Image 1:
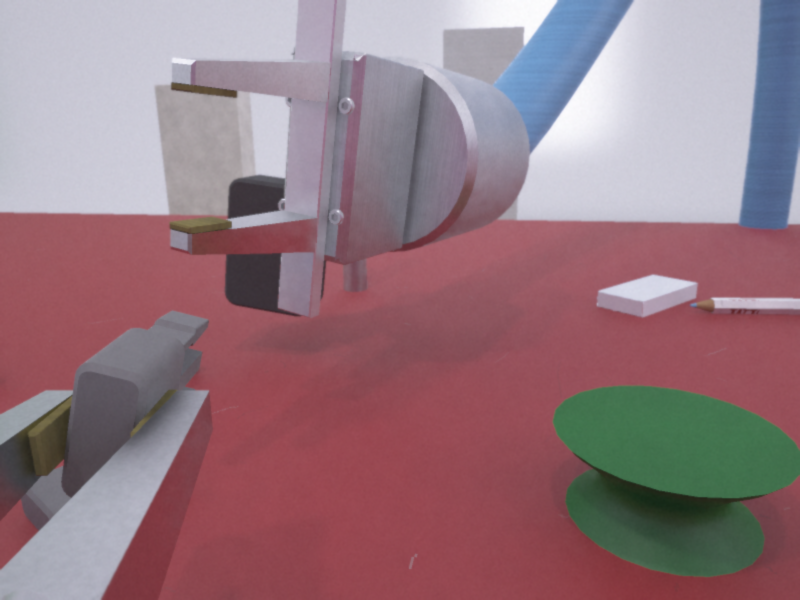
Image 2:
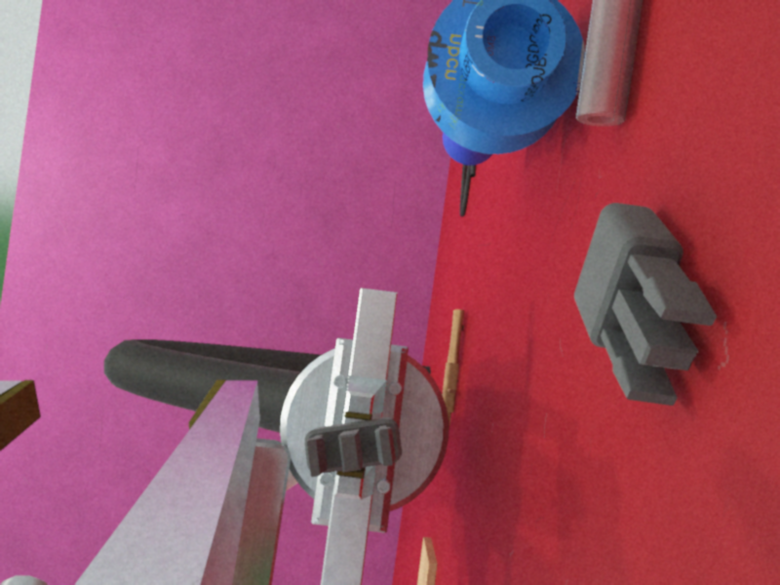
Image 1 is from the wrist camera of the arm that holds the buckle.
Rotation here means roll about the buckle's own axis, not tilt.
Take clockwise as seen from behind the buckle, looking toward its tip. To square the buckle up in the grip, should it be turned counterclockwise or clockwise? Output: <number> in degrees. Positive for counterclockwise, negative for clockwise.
15

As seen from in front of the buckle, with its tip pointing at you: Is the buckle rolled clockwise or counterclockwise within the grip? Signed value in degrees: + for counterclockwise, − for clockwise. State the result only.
15
